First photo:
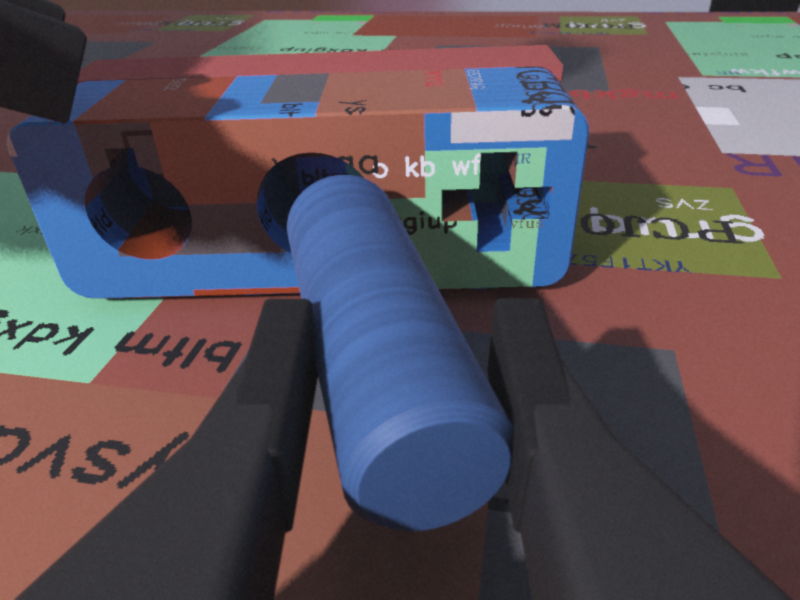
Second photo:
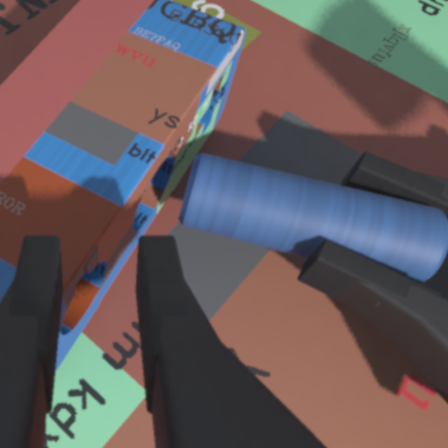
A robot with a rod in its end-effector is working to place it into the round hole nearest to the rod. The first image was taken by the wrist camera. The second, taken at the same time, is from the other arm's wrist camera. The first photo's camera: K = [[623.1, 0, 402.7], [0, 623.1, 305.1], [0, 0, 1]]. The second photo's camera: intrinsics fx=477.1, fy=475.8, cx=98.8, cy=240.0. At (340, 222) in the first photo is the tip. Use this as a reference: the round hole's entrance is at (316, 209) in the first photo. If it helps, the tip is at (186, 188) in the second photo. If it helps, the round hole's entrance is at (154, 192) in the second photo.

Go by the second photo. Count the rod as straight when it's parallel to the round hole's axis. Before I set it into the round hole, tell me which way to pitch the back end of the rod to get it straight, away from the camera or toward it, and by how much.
Toward the camera by 8°
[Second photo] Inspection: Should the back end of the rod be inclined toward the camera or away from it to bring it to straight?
The back end should be inclined 8° toward the camera.
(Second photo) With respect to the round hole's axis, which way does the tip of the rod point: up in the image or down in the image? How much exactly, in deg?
12° down
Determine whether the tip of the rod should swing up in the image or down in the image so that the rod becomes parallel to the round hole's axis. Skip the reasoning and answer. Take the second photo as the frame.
Up
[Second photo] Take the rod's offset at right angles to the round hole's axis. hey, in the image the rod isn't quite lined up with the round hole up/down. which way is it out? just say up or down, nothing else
up
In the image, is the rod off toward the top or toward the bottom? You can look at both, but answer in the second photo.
Top
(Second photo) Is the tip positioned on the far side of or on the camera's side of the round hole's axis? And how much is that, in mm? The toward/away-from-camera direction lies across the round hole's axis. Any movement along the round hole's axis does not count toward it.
3 mm to the far side
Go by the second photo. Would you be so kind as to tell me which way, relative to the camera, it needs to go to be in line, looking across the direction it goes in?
Toward the camera
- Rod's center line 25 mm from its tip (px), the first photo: (364, 287)
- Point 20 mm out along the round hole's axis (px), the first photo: (304, 257)
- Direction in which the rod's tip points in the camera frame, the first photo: [-0.25, -0.56, 0.79]
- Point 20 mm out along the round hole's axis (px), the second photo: (216, 223)
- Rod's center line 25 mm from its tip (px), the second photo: (272, 209)
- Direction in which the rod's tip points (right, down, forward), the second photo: [-0.95, -0.26, 0.15]
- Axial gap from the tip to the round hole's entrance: 7 mm
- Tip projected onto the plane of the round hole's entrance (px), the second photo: (164, 177)
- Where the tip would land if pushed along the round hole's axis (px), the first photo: (343, 206)
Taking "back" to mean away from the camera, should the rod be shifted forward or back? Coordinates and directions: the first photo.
back
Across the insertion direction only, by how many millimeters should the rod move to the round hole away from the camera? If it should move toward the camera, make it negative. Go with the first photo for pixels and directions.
+2 mm
